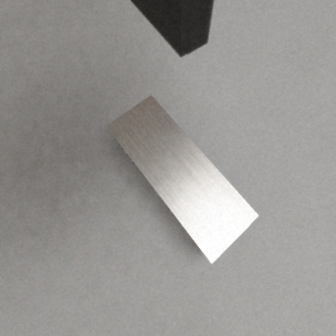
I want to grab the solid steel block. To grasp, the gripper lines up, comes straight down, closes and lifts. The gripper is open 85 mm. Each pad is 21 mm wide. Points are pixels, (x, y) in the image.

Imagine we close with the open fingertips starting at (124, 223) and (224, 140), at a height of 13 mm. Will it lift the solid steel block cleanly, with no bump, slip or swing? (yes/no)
yes
